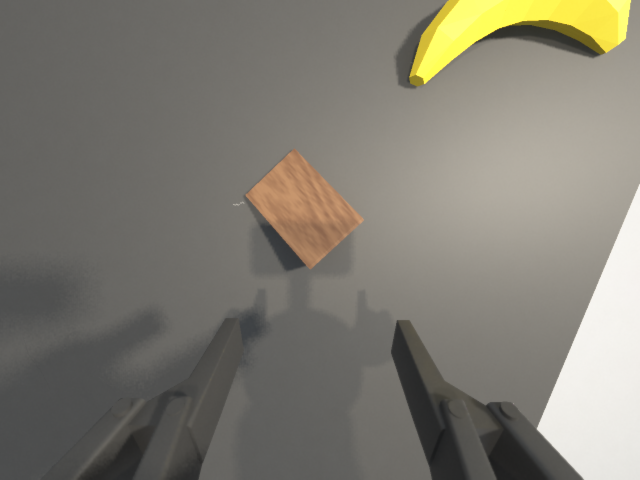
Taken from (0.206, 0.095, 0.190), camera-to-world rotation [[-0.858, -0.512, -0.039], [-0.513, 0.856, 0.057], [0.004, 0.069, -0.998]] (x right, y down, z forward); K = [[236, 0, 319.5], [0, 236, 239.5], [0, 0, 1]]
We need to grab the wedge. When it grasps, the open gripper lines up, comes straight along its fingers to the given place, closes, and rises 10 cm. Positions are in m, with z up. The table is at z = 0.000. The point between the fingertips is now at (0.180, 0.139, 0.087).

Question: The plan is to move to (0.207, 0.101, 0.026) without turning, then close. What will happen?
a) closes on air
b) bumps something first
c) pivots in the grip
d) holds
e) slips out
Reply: a

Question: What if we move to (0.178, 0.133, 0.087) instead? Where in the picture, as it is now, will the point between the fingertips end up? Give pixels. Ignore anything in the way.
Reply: (328, 327)

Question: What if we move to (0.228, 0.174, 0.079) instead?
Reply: (196, 338)

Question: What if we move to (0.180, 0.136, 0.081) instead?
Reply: (321, 325)

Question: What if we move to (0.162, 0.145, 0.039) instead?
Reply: (337, 322)

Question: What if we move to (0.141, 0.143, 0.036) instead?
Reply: (365, 334)

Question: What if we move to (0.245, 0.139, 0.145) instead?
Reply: (30, 313)

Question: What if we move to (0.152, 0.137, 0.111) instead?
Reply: (388, 401)
